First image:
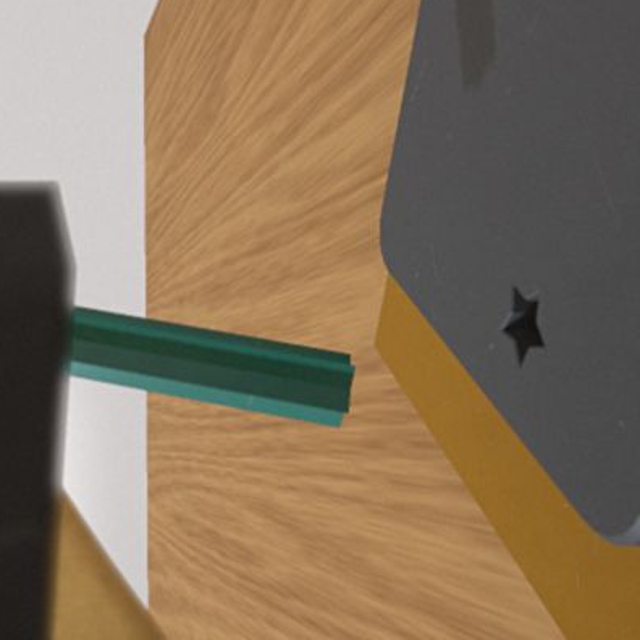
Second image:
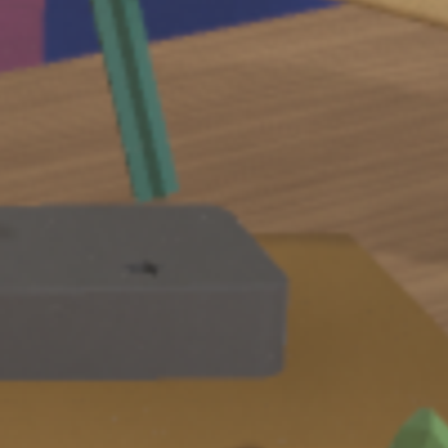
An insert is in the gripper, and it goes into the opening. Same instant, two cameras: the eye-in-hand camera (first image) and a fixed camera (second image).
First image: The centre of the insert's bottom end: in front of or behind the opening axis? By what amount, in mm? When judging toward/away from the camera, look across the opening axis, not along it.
Behind, 4.7 mm

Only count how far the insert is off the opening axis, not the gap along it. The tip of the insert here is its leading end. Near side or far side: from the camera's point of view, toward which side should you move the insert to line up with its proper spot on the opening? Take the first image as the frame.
Near side

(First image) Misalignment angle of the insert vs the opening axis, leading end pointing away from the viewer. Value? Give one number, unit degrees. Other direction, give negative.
-10.4

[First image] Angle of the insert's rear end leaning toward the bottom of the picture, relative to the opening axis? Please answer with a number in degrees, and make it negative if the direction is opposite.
-9.4

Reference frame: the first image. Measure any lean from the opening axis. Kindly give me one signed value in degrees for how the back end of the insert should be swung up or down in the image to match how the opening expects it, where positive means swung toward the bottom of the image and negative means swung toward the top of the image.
+9.4°

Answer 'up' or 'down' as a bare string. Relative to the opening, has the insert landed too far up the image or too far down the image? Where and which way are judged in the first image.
down
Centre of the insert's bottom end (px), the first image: (347, 390)
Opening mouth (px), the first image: (522, 324)
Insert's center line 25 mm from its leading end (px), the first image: (100, 345)
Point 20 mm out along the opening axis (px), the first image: (311, 320)
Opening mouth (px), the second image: (144, 267)
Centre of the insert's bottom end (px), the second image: (155, 195)
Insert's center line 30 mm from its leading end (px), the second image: (117, 23)
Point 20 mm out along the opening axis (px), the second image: (149, 154)
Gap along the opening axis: 15.1 mm
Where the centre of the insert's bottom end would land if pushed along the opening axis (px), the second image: (151, 282)
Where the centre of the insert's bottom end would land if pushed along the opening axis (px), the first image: (500, 393)

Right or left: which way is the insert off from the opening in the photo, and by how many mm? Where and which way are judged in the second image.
Right, 1.3 mm

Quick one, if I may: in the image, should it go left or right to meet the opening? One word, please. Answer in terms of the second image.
left
